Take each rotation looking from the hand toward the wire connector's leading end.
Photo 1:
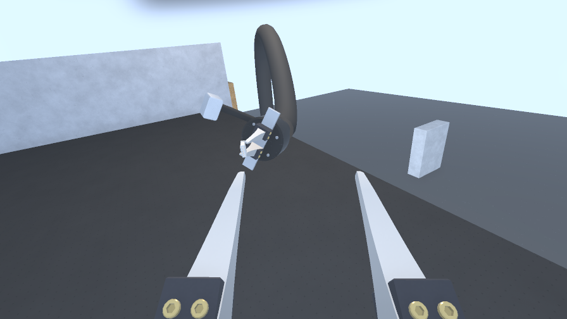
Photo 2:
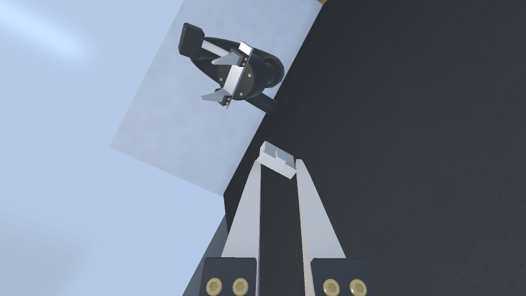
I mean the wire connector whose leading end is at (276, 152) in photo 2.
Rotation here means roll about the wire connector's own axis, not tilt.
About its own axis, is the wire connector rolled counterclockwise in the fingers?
no
